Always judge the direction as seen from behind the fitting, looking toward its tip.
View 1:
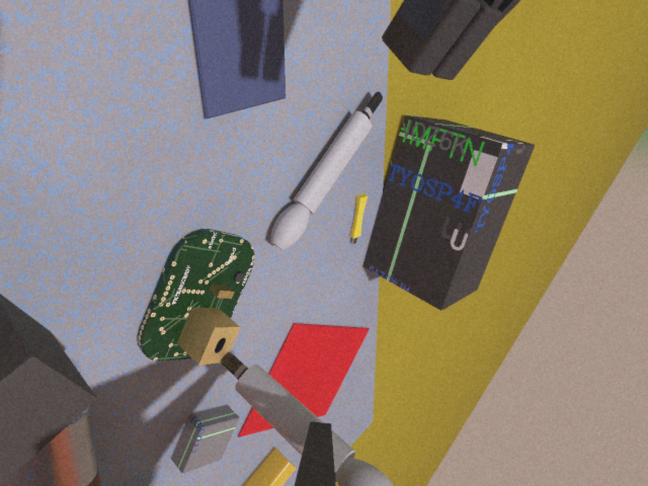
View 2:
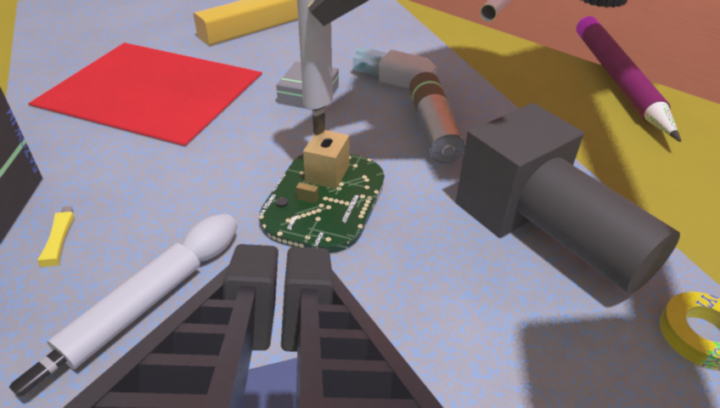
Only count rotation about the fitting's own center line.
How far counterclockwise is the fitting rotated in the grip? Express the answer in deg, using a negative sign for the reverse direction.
30
